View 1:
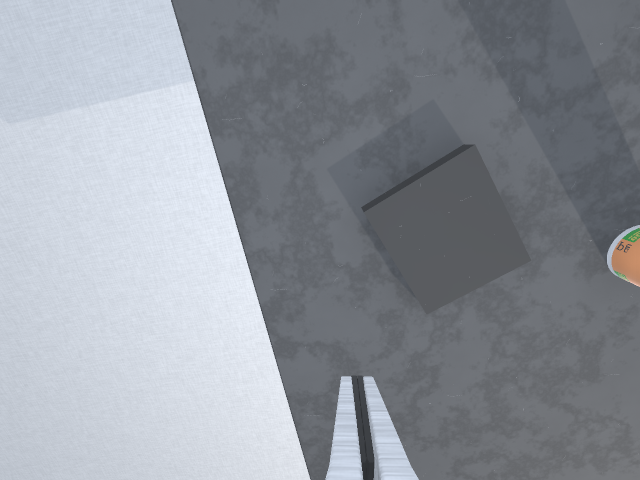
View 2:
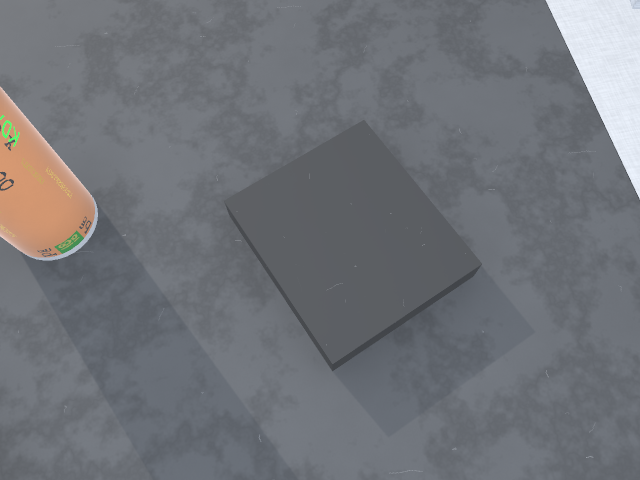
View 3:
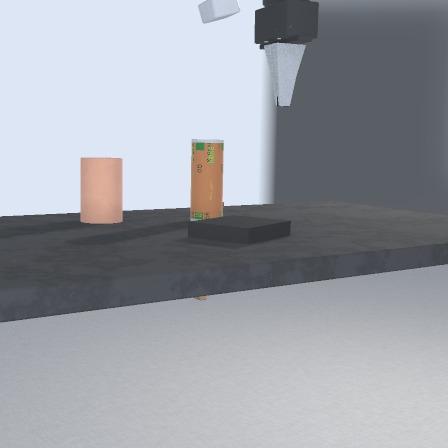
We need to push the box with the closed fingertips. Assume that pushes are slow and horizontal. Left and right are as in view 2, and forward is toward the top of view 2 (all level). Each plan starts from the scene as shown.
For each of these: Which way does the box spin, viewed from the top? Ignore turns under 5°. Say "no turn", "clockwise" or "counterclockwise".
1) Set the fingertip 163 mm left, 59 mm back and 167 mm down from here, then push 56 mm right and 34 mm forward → no turn
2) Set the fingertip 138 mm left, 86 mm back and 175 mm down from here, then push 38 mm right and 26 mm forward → counterclockwise
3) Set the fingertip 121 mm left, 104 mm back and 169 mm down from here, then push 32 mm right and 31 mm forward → counterclockwise
